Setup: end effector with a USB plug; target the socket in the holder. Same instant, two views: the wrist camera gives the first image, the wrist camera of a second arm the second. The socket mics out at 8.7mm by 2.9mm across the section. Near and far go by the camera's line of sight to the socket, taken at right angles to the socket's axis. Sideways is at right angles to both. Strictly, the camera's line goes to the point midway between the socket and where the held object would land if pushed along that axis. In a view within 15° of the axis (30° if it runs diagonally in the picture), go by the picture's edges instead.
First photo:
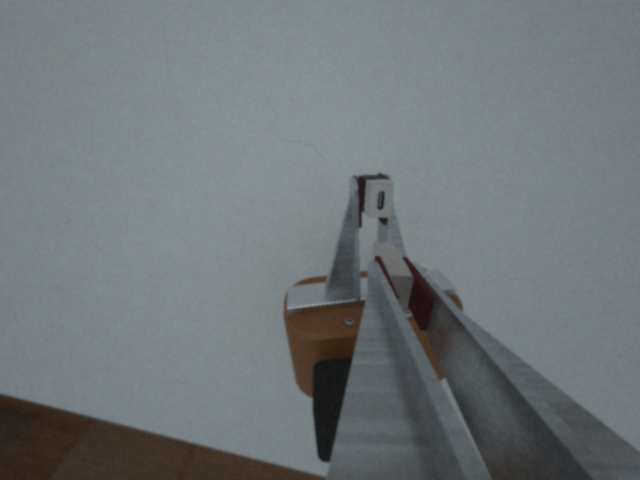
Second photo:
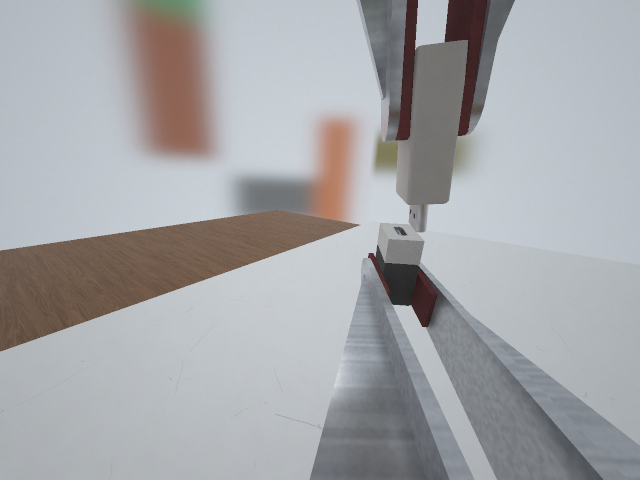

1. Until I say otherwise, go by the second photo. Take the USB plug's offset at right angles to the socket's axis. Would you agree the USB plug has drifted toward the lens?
Yes
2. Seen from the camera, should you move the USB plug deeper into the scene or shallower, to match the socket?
Deeper
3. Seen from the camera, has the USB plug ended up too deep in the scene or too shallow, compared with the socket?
Too shallow
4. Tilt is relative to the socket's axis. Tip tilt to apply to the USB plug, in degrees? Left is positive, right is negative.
+6°
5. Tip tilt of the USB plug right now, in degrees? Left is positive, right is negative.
-6°
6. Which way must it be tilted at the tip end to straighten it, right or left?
left
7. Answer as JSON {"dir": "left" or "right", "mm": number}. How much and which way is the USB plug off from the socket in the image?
{"dir": "right", "mm": 4.1}
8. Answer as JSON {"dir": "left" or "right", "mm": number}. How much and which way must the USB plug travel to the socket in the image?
{"dir": "left", "mm": 4.1}
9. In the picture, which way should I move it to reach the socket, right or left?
left
